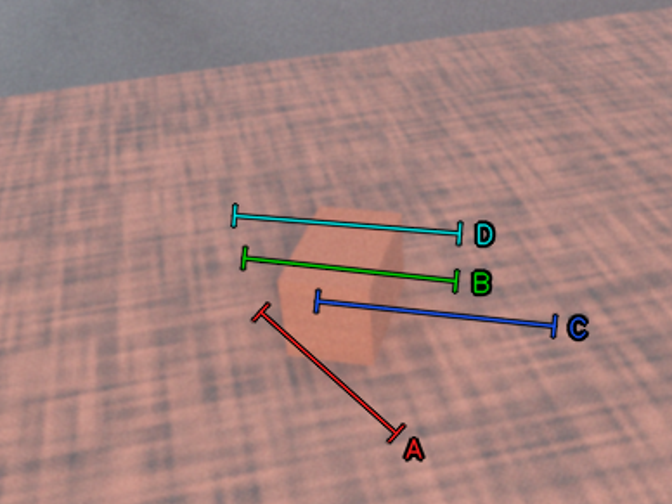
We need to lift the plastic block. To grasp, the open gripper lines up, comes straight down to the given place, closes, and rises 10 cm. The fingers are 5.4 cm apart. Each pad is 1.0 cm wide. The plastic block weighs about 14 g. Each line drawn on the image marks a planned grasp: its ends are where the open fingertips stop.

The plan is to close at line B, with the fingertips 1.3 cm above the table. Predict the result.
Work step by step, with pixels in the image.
Open fingertips: (244, 258) and (456, 281)
Way in: clear.
The fingers overlap it by 0.9 cm from their tips.
Width at the pads: 2.0 cm
Once gripped, the pads press on it head-on.
Weight: about 14 g
Center of mass: (345, 283), 0.3 cm horizontally from the middle of where it's gripped
The pads can hold that.
Answer: It's held firmly, and lifts cleanly.
